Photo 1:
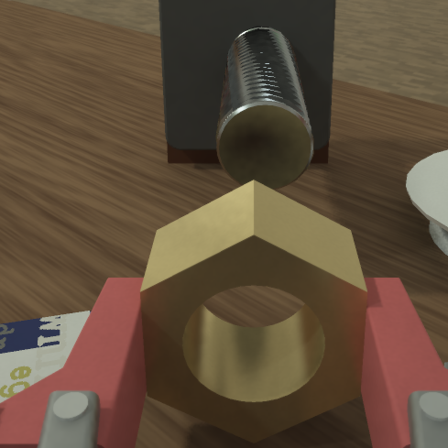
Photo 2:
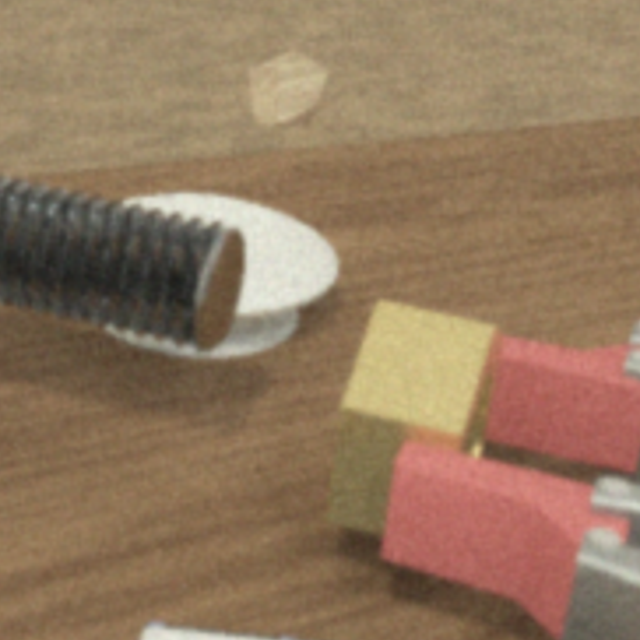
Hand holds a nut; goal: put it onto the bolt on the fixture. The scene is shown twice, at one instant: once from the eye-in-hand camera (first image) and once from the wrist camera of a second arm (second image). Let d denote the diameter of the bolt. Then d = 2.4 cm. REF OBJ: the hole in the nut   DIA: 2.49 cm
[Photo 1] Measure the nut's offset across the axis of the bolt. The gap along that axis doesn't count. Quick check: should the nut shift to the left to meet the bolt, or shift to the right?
It should shift to the right.
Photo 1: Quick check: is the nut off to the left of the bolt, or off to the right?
It's off to the left.
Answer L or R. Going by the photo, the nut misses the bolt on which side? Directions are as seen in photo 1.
L
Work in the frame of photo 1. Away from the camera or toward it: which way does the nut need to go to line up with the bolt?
toward
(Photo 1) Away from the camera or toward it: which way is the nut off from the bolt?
away
